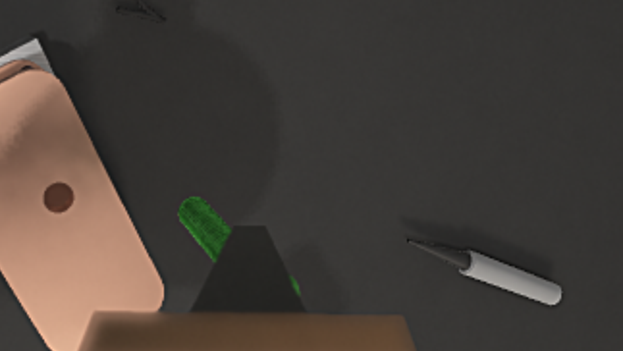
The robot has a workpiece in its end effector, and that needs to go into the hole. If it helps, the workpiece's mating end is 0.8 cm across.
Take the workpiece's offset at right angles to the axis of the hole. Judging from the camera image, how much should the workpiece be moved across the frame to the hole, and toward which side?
29.5 mm toward the left
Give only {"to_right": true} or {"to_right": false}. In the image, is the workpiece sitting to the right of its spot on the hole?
{"to_right": true}
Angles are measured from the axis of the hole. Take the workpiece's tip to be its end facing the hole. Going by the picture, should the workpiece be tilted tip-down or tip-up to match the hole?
tip-down
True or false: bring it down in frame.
True
